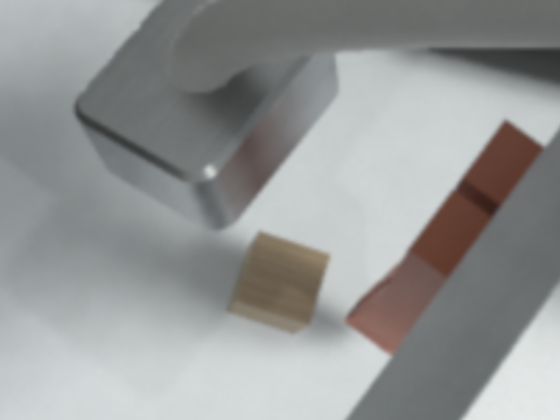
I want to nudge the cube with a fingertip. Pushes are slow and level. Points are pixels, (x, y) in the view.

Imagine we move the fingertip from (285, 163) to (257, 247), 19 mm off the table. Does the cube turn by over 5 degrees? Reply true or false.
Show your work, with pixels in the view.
In the view, it goes mostly down.
The center of mass is at (276, 284). Projected to the push's height, it's at (280, 280).
The push's line passes left of the center of mass.
Pushing down, left of the center of mass, turns it counterclockwise.
Answer: true
